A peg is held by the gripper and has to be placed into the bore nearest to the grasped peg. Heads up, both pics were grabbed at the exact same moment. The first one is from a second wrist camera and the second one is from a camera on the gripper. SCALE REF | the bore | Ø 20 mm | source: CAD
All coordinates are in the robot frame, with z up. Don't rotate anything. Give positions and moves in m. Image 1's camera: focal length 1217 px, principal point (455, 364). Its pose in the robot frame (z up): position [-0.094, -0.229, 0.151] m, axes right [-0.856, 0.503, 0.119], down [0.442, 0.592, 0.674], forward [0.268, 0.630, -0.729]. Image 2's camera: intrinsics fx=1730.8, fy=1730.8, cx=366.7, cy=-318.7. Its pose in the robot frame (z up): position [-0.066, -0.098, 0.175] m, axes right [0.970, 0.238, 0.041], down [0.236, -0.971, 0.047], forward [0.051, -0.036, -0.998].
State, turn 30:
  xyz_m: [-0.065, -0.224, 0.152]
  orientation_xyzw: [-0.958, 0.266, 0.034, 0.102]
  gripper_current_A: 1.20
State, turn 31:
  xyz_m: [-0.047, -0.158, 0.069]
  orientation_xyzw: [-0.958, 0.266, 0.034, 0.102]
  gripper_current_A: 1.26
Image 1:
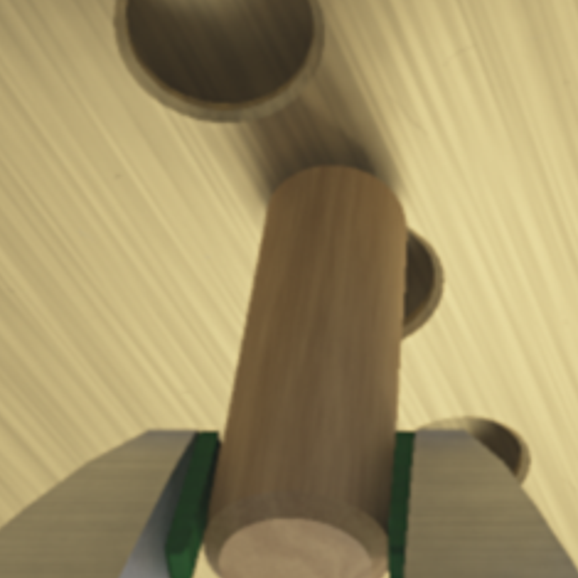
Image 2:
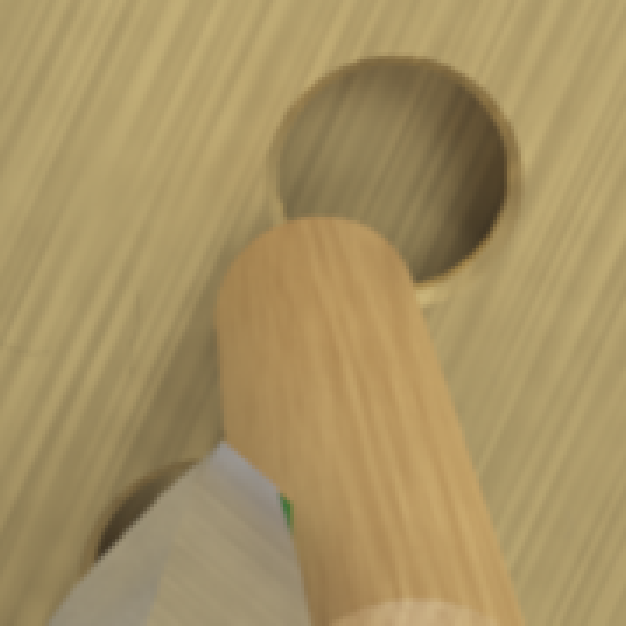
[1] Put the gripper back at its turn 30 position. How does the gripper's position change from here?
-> [-0.018, -0.066, 0.083]

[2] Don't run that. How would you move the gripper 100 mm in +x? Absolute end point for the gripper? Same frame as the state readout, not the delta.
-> [0.053, -0.158, 0.069]

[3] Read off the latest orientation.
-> [-0.958, 0.266, 0.034, 0.102]
